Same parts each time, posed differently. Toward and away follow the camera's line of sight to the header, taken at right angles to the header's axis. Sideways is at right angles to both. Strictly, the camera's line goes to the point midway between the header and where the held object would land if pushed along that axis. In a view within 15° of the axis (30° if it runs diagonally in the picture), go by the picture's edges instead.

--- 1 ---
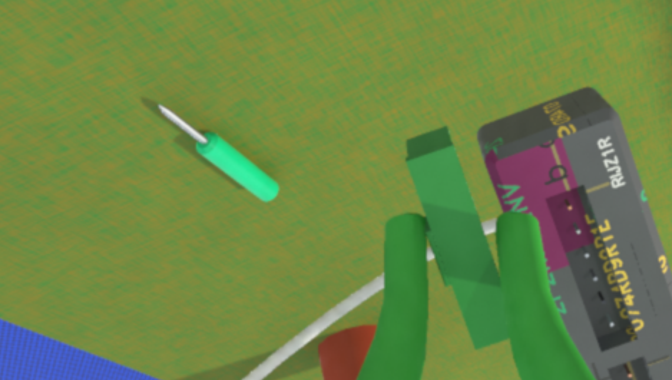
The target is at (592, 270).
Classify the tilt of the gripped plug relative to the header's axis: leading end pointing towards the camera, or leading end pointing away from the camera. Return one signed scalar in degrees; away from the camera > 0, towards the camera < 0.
-1.5
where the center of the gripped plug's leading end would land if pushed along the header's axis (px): (454, 201)

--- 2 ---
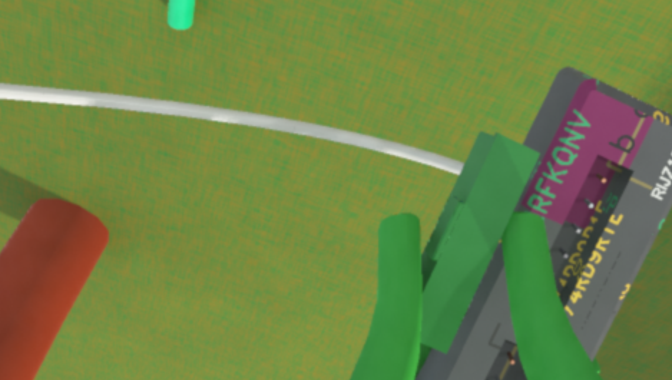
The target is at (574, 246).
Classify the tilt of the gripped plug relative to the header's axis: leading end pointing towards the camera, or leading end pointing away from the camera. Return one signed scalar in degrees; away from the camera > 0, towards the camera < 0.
3.7
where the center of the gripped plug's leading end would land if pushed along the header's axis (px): (454, 221)
